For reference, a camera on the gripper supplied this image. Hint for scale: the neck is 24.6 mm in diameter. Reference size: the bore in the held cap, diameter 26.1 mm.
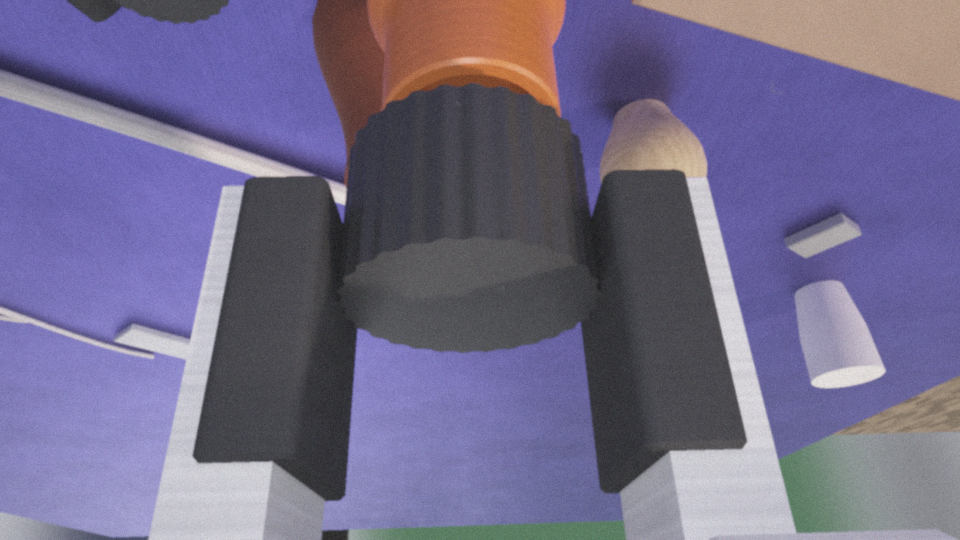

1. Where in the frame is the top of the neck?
[471, 129]
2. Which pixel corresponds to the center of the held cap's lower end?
[466, 168]
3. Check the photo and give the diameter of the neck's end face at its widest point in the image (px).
172 px
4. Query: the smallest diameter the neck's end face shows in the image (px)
118 px
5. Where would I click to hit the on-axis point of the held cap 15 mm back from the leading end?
[468, 269]
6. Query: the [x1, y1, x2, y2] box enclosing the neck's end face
[385, 63, 556, 181]
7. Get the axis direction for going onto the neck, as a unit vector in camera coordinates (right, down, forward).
[-0.04, -0.88, 0.48]
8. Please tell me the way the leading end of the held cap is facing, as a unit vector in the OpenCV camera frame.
[-0.03, -0.88, 0.48]
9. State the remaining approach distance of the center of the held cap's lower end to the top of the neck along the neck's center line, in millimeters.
7.1 mm
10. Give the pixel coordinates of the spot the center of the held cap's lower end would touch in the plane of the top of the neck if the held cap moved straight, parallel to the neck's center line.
[465, 127]
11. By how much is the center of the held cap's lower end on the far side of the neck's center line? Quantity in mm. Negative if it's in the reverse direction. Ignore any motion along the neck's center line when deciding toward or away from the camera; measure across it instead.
-0.6
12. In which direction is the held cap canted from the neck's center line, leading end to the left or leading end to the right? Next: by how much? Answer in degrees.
0°
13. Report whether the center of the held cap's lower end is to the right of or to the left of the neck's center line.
left
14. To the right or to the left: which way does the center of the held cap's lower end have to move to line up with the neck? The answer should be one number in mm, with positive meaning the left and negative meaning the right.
-0.8
